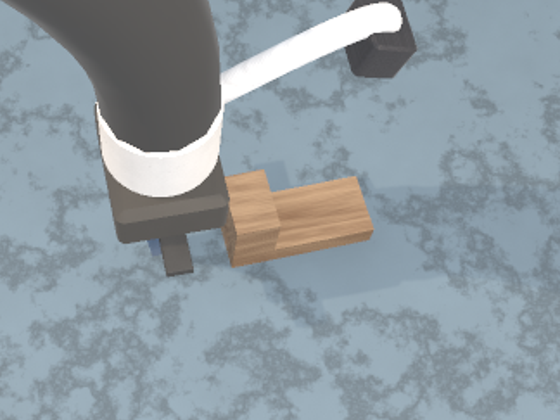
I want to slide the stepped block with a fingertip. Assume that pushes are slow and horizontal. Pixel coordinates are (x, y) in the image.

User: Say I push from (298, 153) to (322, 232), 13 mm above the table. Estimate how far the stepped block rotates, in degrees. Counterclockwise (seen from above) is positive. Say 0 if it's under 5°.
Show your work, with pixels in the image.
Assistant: In the image, it goes mostly down.
The center of mass is at (277, 218). Projected to the push's height, it's at (276, 222).
The push's line passes right of the center of mass.
Pushing down, right of the center of mass, turns it clockwise.
Answer: -45
